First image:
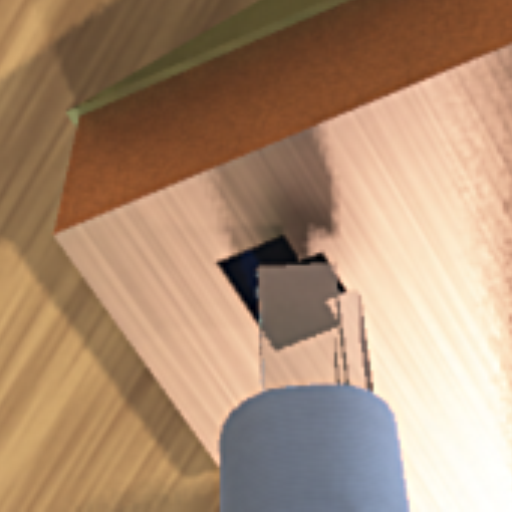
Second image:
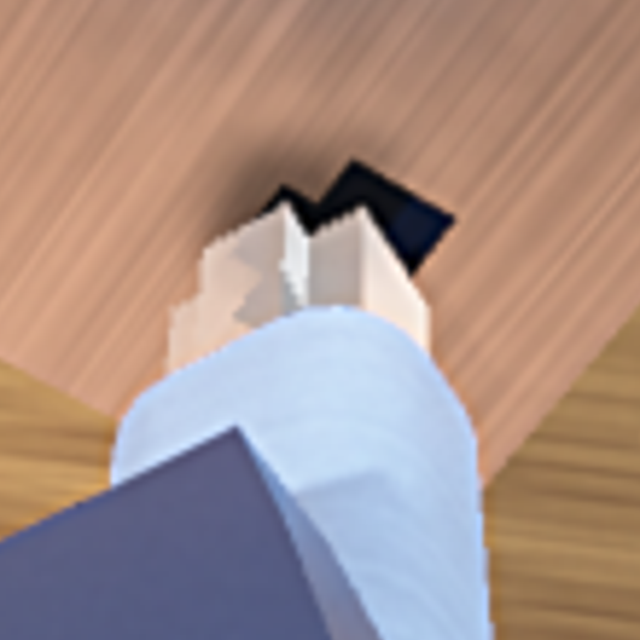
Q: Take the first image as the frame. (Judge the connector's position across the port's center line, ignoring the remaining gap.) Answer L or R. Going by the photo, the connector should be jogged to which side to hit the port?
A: L
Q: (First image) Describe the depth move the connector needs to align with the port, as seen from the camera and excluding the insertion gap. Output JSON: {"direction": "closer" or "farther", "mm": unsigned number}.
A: {"direction": "farther", "mm": 1.9}
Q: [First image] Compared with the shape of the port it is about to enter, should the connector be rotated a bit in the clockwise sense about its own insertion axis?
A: No
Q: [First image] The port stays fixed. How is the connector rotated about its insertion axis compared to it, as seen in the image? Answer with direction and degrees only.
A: clockwise 26 degrees
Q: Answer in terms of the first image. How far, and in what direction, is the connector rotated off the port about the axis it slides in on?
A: 26 degrees clockwise
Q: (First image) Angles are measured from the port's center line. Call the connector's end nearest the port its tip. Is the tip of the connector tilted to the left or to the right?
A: The tip is tilted to the left.
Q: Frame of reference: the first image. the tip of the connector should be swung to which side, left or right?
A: right
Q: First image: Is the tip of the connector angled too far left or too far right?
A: Too far left
